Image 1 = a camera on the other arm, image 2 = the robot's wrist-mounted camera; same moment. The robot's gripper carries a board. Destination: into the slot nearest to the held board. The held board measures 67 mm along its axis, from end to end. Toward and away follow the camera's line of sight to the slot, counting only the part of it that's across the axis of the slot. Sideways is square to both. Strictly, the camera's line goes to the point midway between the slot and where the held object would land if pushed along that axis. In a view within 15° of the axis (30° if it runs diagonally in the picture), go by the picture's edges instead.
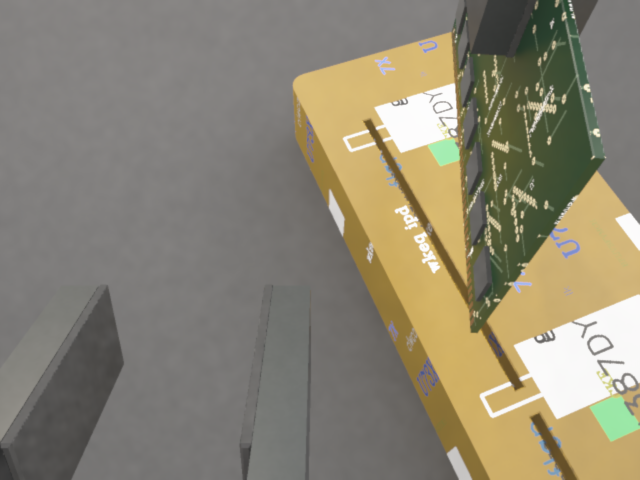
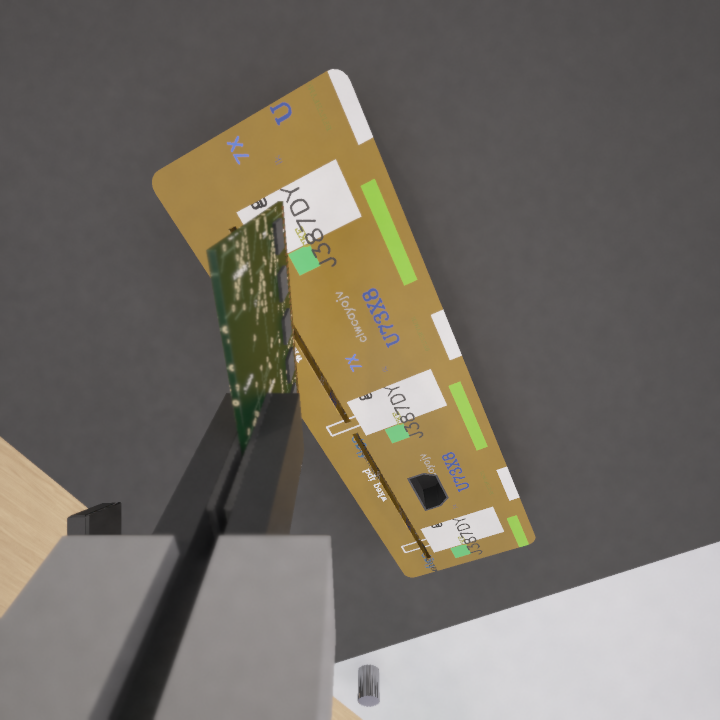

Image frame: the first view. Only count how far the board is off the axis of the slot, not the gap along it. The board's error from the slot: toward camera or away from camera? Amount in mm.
Away from camera, 9.2 mm.
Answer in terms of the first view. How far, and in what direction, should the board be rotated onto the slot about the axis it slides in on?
25.5 degrees counterclockwise
